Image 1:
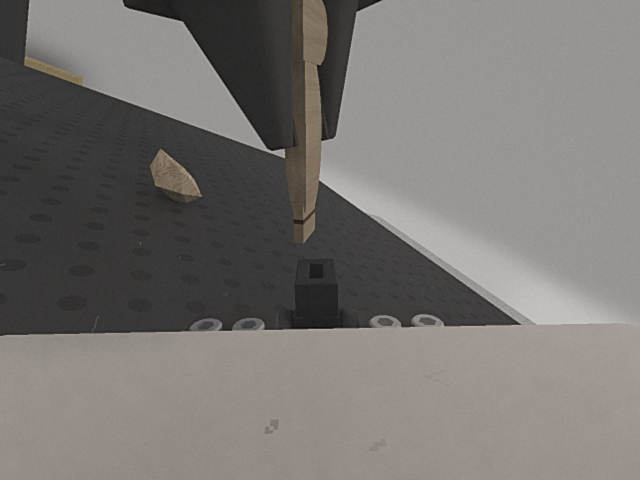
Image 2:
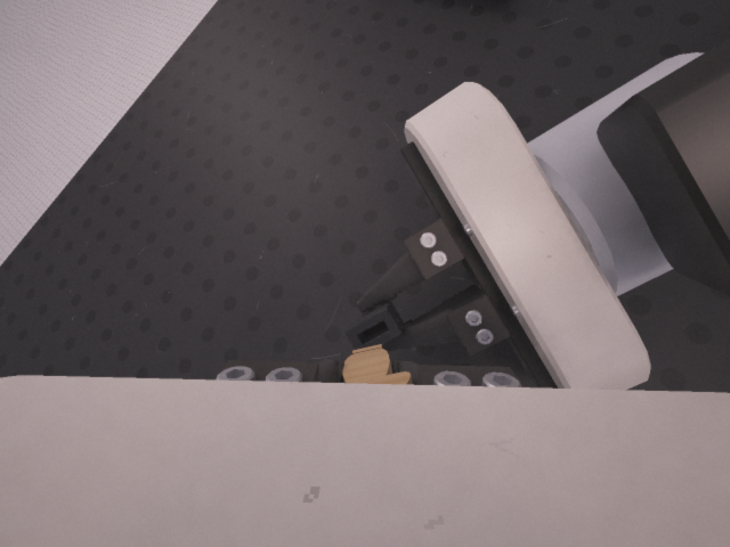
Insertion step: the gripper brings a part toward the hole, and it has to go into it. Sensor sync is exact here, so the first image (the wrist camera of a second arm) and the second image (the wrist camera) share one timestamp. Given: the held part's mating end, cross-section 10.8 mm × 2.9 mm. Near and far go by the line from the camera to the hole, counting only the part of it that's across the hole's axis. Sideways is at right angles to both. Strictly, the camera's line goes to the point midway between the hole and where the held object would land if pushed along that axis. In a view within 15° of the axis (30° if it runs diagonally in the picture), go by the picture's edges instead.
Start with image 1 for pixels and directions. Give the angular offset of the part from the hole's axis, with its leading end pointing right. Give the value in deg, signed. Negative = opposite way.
-1

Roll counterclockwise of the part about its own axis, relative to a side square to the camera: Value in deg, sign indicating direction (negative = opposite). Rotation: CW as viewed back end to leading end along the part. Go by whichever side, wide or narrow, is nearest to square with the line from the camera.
-20

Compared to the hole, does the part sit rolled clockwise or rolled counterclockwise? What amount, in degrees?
18 degrees clockwise

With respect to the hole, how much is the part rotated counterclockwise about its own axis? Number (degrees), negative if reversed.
-18

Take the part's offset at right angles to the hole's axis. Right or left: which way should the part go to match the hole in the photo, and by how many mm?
Right, 3.3 mm

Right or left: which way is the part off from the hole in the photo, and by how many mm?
Left, 3.3 mm

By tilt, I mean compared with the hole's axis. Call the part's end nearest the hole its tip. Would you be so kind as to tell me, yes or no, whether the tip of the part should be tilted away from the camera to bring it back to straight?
No

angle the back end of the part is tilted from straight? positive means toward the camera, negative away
+9°

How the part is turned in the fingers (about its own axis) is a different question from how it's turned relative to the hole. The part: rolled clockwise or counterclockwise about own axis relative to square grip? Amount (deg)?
14 degrees counterclockwise

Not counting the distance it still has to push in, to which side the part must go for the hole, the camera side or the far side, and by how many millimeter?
To the camera side, 2.9 mm.

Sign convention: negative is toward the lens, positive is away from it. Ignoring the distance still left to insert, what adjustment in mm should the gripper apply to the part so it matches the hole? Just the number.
-2.9
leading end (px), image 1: (304, 235)
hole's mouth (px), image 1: (316, 269)
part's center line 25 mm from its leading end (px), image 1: (304, 152)
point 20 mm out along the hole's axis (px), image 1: (315, 205)
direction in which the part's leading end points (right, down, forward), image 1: [-0.01, 0.90, 0.43]
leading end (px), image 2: (367, 350)
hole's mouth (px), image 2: (372, 333)
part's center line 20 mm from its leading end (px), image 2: (368, 363)
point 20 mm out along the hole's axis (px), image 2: (366, 347)
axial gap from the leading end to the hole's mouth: 10.0 mm
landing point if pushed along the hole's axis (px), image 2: (370, 343)
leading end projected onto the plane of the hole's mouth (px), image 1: (305, 266)
